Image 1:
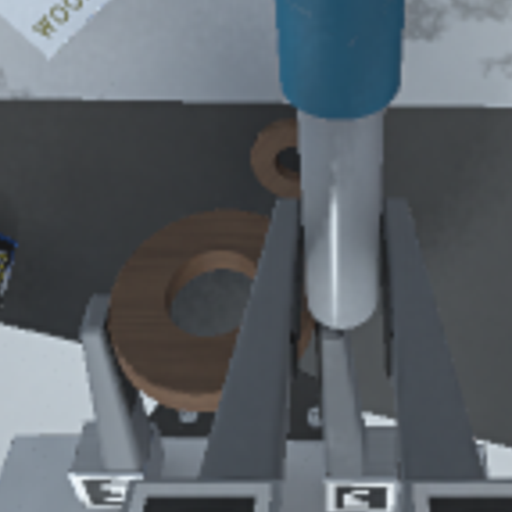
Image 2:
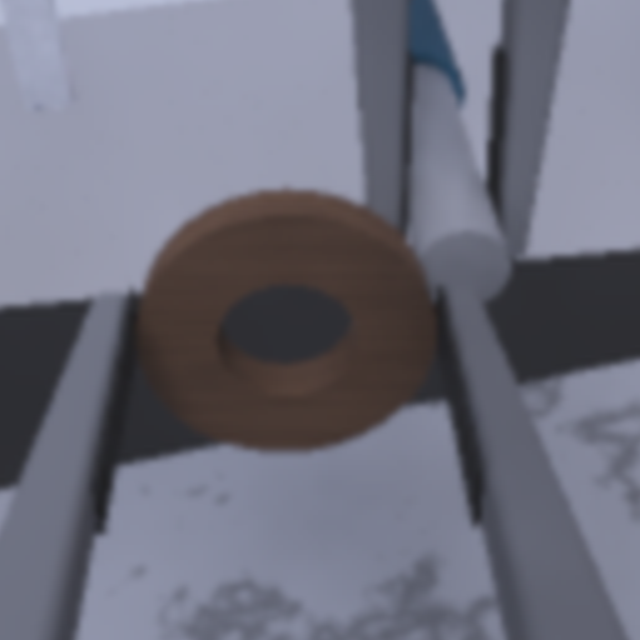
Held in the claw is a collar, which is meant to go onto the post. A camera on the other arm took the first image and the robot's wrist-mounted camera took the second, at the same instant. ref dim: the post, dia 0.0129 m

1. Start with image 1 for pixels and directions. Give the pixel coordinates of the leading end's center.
(213, 291)
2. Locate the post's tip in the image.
(342, 296)
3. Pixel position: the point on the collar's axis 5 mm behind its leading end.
(216, 306)
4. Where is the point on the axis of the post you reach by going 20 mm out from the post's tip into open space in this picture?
(342, 356)
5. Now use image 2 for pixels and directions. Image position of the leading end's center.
(286, 310)
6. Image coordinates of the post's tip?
(463, 270)
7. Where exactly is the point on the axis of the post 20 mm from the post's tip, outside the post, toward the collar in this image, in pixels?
(490, 370)
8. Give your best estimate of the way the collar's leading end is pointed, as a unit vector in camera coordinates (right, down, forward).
[-0.03, -0.43, 0.90]
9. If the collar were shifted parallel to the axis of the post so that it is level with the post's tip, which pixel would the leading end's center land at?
(286, 292)
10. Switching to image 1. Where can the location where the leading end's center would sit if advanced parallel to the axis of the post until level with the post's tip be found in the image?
(211, 278)
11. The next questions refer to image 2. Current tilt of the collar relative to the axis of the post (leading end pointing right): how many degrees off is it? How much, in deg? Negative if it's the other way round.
0
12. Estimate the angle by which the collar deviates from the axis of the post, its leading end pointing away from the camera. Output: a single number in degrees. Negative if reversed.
-1
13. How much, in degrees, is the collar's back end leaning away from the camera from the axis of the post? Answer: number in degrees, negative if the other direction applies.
1
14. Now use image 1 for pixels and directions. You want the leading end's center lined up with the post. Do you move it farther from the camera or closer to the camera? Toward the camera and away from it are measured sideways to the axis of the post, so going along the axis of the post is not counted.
Closer
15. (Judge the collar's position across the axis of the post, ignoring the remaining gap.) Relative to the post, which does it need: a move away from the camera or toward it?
toward
